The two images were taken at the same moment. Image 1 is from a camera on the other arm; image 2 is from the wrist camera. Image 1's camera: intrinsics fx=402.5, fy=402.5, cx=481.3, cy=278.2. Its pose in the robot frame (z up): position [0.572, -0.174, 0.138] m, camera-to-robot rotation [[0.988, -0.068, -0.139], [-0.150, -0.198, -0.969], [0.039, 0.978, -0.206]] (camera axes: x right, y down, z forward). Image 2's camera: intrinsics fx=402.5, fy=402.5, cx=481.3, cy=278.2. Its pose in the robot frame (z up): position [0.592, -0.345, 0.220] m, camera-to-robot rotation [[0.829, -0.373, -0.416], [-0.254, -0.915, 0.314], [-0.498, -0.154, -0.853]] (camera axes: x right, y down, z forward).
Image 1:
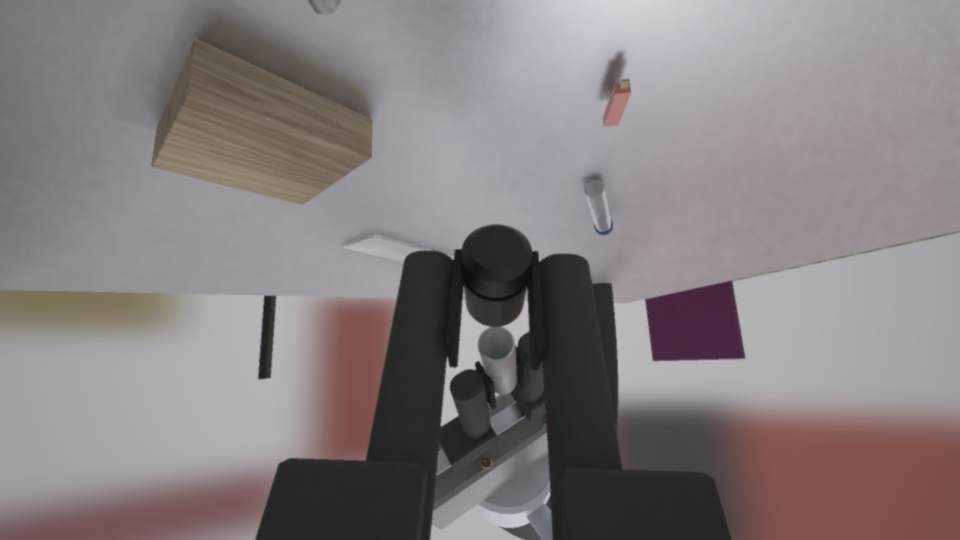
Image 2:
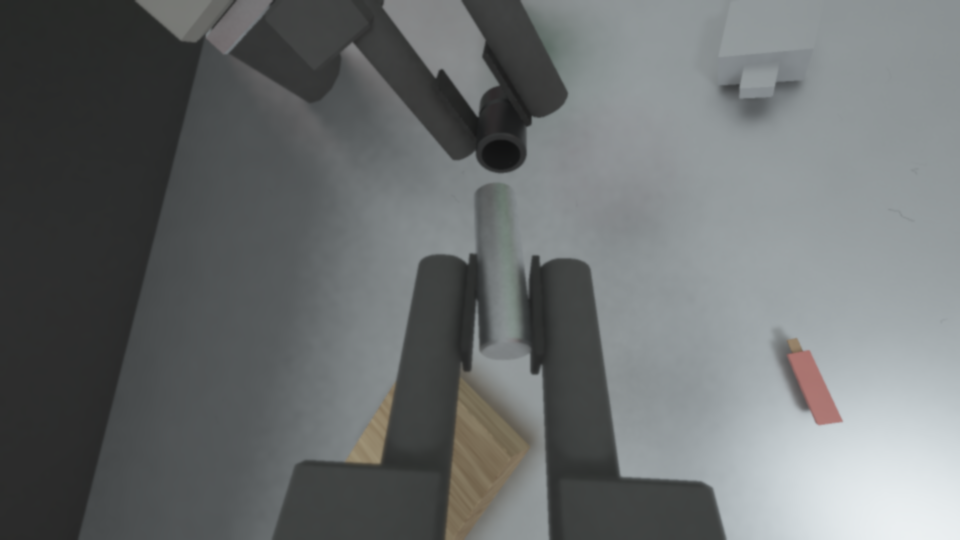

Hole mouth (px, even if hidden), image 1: (494, 301)
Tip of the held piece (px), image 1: (496, 342)
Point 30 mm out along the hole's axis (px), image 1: (492, 345)
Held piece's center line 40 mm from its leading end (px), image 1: (502, 378)
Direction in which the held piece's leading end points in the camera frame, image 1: [-0.09, -0.48, -0.87]
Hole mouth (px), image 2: (501, 155)
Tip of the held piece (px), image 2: (494, 196)
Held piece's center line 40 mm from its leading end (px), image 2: (505, 339)
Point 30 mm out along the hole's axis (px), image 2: (497, 237)
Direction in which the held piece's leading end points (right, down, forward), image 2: [-0.04, -0.85, 0.52]
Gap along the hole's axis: 19.3 mm
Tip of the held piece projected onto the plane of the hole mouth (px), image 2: (496, 145)
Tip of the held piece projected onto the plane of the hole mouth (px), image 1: (497, 313)

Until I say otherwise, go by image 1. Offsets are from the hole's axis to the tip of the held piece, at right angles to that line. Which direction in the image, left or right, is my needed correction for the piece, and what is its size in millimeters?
Left, 1.0 mm

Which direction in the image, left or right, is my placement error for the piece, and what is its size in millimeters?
Right, 1.0 mm

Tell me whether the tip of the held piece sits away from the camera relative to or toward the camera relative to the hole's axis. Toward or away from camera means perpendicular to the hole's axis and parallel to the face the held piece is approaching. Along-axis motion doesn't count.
Toward

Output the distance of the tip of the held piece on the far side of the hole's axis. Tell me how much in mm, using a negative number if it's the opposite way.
-3.6

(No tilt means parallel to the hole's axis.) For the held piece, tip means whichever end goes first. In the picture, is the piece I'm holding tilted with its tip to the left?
Yes

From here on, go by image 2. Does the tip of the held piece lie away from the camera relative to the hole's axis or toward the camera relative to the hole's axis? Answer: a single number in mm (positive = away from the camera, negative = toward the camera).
-3.5

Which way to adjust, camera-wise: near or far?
Far.

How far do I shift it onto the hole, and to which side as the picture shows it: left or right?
1.3 mm to the right

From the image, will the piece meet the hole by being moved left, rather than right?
No
